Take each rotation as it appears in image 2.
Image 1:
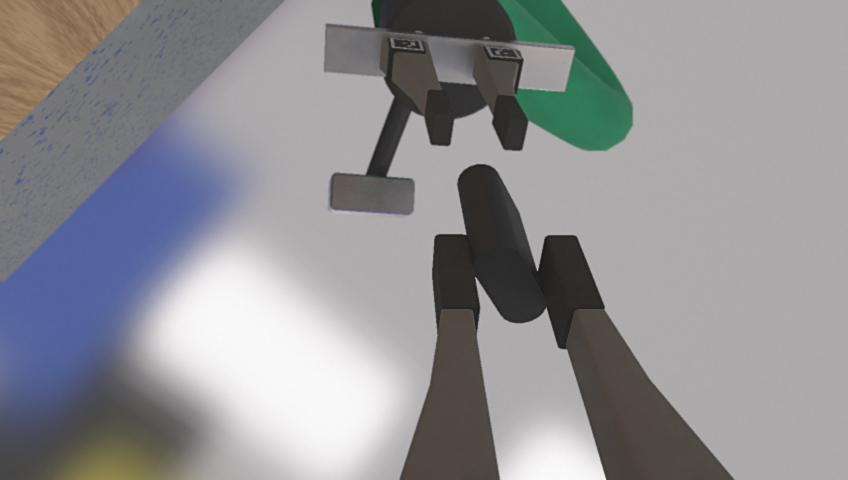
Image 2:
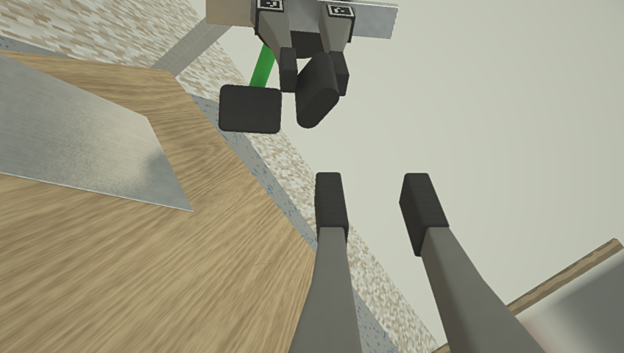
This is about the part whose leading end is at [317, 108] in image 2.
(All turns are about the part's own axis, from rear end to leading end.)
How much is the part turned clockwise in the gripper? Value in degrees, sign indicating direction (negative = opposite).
30.2
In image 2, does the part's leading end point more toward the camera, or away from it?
toward
